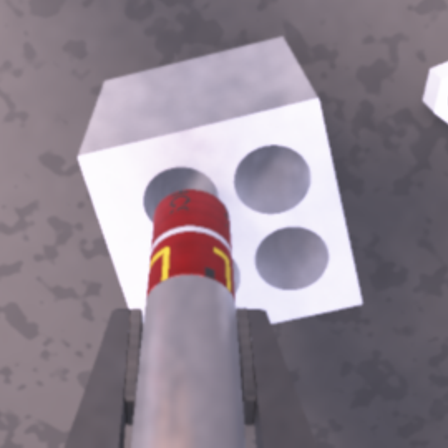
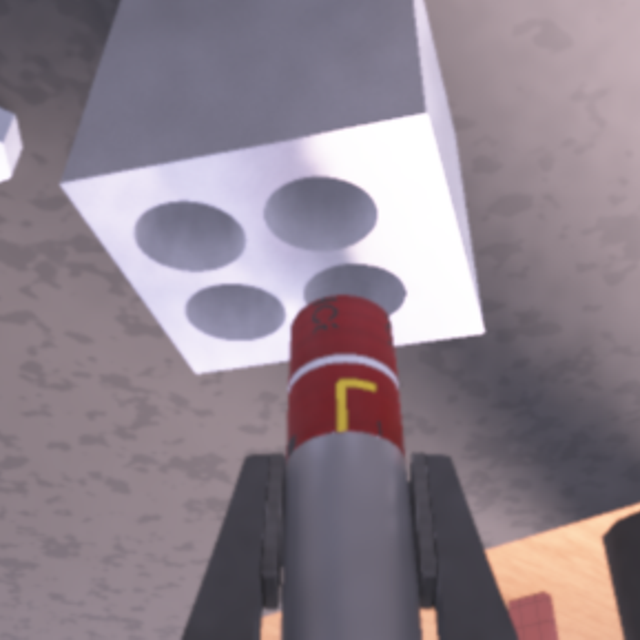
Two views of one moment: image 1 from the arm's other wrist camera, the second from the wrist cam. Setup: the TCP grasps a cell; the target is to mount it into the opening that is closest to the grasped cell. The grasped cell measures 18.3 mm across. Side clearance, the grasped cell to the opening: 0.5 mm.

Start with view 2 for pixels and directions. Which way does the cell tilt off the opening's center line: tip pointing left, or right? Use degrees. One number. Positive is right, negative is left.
-1
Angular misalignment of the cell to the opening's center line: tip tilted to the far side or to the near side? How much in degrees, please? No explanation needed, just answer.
Far side, 8°
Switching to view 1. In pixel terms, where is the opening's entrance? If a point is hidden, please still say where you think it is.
x=181, y=201
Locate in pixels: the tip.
x=191, y=219
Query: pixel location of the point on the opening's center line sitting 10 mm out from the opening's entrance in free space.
x=180, y=223
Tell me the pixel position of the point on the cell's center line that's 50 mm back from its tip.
x=188, y=418
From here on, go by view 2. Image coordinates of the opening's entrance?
x=355, y=295
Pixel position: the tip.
x=341, y=329
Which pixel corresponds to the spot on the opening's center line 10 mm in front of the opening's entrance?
x=355, y=342
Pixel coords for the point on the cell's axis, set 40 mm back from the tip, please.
x=348, y=554
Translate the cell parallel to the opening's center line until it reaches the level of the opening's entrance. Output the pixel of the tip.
x=341, y=293
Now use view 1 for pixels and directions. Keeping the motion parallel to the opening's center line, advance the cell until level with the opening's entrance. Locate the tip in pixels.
x=191, y=203
